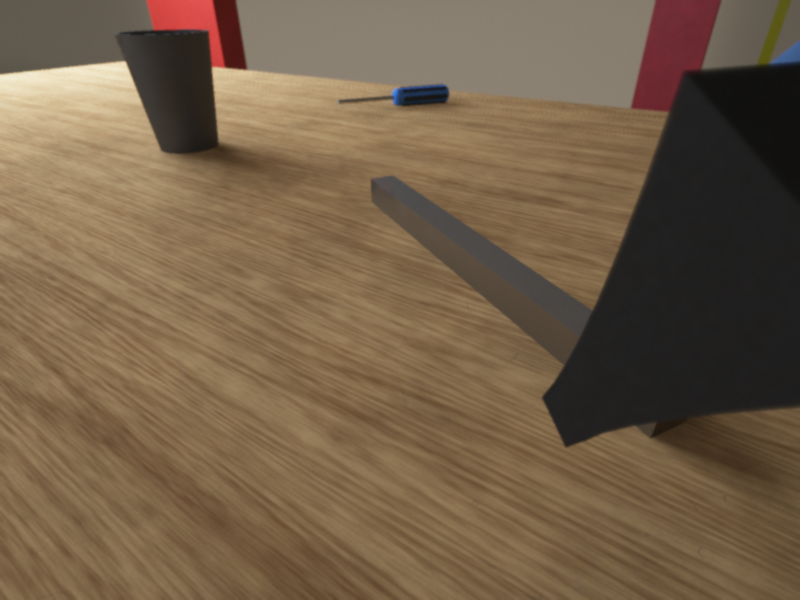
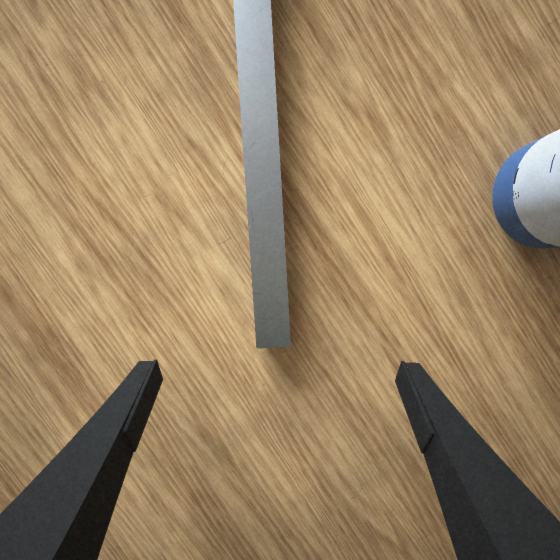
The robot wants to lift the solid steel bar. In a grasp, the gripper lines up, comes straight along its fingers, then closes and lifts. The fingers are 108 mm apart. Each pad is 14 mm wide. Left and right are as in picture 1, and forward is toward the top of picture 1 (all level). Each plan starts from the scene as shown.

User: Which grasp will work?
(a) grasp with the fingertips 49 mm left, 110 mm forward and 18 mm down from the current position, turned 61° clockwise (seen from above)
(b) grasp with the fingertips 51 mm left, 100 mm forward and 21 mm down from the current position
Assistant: (b)

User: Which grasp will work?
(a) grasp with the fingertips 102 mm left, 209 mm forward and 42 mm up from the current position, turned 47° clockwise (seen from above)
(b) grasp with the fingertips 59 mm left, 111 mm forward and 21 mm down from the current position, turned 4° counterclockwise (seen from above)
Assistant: (b)

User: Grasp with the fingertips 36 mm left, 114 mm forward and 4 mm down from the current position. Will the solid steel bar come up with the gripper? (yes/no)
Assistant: no

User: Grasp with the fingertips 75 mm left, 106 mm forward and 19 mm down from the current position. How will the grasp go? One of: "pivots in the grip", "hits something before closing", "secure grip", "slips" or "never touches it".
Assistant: secure grip

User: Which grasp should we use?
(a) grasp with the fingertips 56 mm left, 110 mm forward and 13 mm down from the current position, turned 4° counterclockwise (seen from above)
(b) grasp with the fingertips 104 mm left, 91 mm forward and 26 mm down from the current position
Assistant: (a)

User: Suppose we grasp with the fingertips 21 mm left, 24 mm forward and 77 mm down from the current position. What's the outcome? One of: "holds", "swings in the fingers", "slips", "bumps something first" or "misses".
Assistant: bumps something first

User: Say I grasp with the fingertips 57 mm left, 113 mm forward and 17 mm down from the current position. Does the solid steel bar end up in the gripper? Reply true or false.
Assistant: true

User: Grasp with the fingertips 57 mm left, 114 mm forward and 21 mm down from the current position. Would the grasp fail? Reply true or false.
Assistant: false

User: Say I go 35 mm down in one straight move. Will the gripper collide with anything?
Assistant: Yes

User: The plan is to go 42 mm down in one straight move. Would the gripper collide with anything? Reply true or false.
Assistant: true
